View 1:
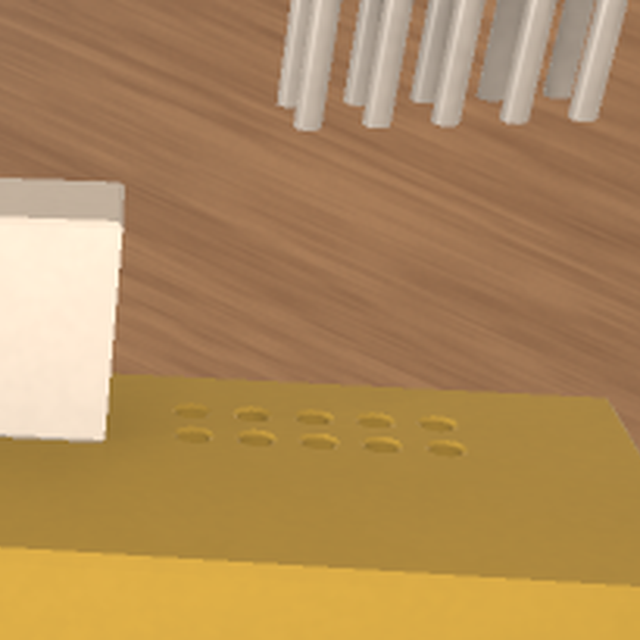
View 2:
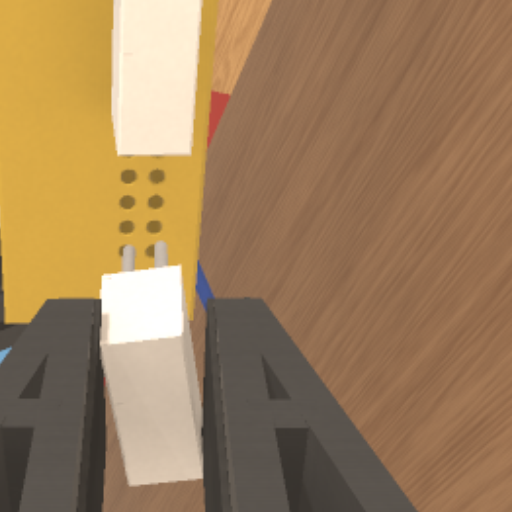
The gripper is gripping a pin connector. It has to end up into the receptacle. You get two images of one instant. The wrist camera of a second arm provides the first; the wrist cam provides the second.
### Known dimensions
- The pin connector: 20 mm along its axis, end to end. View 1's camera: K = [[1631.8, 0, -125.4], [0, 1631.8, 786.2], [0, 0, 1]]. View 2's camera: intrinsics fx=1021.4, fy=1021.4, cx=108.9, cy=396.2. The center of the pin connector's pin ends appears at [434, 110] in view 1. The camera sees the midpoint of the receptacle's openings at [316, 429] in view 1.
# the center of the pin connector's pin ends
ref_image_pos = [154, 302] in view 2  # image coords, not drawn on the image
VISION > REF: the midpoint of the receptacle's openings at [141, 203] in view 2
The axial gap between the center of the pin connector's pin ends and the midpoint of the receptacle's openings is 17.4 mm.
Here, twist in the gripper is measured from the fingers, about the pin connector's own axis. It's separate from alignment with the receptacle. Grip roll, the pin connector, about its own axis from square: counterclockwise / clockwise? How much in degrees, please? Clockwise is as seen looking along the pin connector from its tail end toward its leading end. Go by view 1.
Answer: 8.3° counterclockwise

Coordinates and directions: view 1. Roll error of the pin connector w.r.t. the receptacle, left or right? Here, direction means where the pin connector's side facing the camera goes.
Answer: right

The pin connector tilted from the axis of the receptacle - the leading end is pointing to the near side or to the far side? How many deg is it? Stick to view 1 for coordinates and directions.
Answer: 5.0° to the far side

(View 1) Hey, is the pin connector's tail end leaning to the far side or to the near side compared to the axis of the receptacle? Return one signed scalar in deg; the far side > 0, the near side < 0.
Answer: -5.0

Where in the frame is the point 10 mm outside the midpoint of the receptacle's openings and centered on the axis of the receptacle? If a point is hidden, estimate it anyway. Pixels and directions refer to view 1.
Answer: [345, 254]

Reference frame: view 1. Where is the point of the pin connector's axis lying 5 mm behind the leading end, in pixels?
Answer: [455, 5]

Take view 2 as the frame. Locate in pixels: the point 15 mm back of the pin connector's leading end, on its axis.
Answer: [154, 382]

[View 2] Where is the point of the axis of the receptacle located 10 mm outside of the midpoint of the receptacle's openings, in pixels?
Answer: [148, 243]

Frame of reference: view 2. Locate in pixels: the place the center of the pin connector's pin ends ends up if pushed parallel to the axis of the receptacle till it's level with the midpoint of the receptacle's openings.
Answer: [142, 226]

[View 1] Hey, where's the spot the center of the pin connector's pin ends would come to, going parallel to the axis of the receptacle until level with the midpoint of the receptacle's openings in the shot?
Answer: [374, 431]

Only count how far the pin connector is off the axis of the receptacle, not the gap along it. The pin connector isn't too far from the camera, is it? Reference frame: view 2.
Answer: Yes, it is.

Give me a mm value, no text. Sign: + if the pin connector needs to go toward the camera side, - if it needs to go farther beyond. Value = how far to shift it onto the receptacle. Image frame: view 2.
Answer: 3.2
